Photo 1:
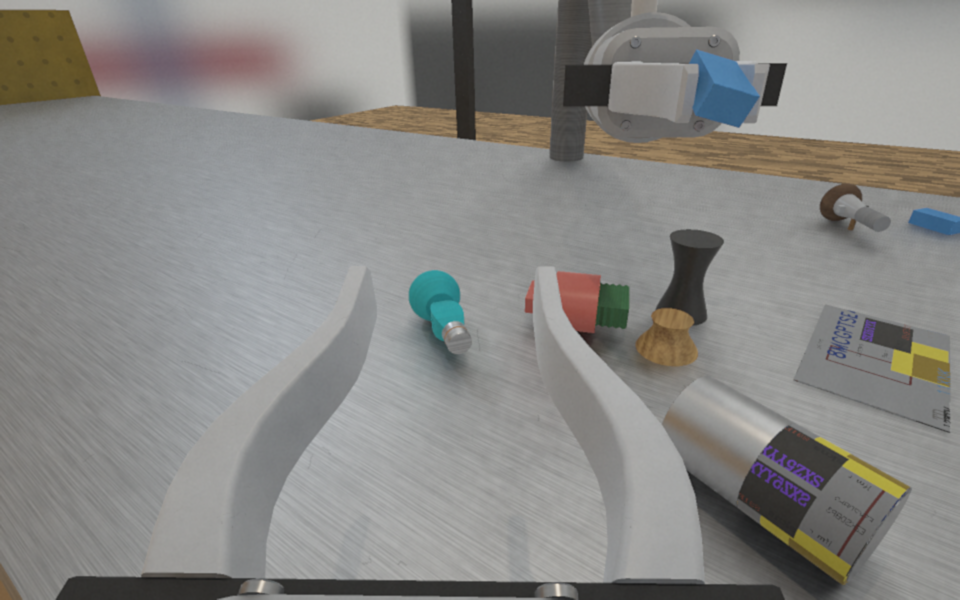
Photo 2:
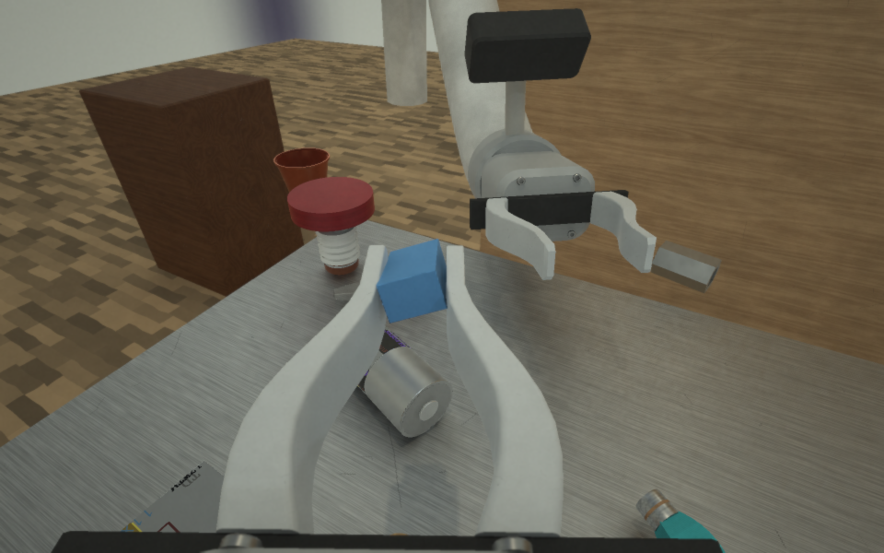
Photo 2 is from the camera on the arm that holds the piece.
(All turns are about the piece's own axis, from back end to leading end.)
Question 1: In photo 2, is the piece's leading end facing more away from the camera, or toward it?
away
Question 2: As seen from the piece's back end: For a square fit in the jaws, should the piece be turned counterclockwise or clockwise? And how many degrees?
clockwise, 16°
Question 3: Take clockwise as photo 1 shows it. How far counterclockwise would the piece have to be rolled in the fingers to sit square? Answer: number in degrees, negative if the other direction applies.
16
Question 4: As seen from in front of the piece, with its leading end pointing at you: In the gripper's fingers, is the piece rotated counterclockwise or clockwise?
clockwise
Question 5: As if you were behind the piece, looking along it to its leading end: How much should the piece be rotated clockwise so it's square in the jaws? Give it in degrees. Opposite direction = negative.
16
